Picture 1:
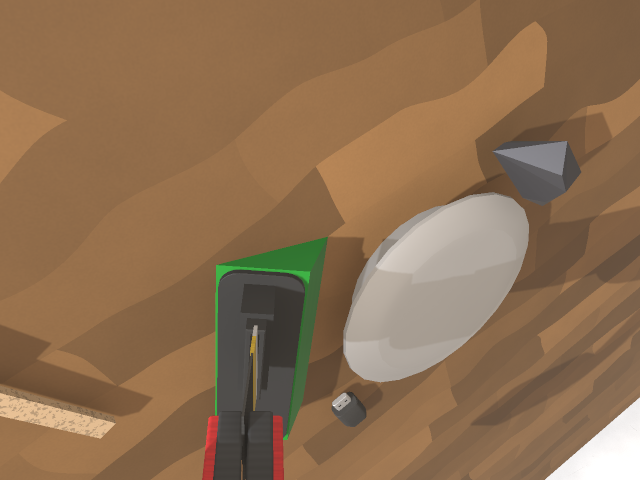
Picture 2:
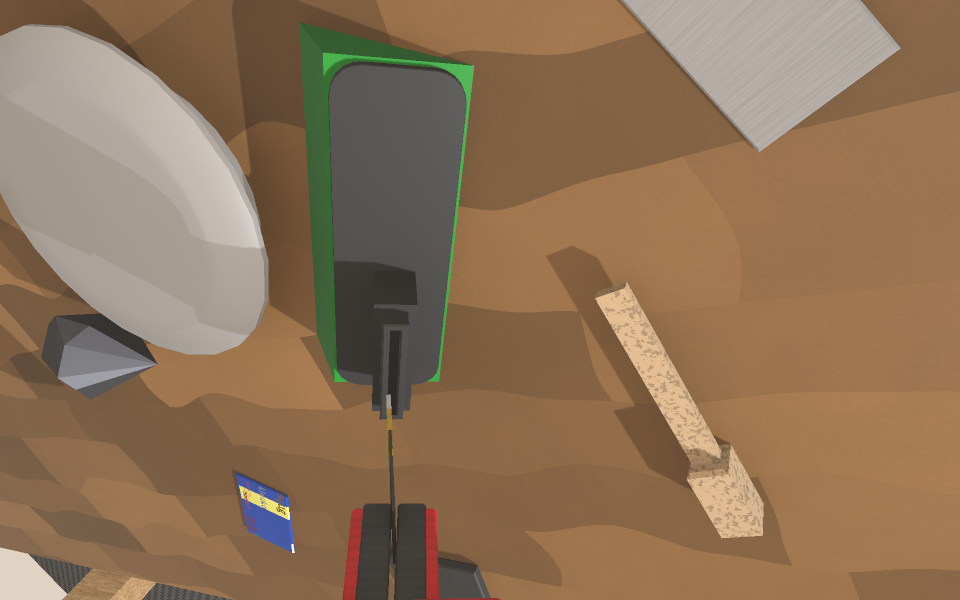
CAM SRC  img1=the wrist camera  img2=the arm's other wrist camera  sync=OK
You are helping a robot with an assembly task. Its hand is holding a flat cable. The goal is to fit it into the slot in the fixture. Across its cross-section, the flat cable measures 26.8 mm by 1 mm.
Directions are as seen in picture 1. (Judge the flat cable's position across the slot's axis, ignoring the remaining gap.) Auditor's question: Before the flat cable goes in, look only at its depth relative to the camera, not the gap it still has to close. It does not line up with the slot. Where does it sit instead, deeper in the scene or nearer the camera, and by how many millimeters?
Nearer the camera, 11.5 mm

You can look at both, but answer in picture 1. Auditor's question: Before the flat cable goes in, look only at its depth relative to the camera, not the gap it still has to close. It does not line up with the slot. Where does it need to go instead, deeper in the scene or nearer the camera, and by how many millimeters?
Deeper in the scene, 11.5 mm

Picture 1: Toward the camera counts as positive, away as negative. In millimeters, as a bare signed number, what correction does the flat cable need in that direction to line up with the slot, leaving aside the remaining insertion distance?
-11.5

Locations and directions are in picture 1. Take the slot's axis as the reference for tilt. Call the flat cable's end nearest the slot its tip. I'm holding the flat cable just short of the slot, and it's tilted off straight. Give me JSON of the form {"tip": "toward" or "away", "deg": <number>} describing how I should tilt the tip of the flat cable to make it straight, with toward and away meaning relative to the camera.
{"tip": "toward", "deg": 1.6}

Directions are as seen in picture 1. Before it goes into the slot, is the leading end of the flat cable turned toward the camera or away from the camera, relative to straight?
away

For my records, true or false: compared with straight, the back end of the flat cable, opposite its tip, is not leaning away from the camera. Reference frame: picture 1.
True

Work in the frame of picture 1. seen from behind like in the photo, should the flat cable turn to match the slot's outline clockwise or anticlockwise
clockwise

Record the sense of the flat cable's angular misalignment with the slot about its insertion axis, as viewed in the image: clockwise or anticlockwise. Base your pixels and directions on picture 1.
anticlockwise

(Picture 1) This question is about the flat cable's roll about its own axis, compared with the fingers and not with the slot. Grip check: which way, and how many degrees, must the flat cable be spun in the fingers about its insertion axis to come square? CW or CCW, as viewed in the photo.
CW 1.9°

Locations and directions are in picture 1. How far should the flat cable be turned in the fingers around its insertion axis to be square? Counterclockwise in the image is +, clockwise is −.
-1.9°

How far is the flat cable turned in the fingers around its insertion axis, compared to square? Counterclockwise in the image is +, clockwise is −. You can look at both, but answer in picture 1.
1.9°

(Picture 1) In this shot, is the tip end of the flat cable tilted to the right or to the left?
It's tilted to the right.

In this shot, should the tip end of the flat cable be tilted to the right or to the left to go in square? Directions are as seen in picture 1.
It should be tilted to the left.

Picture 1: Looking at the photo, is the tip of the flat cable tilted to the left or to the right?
To the right.
